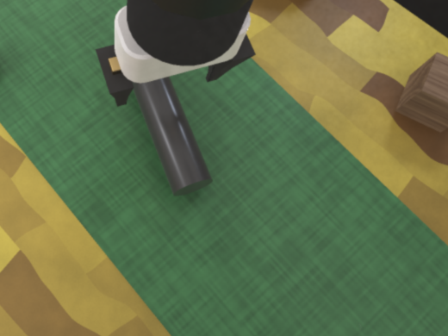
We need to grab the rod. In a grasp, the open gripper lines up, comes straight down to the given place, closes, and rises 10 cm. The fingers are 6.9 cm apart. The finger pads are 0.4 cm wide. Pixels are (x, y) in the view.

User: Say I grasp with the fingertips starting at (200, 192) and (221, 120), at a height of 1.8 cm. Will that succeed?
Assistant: No
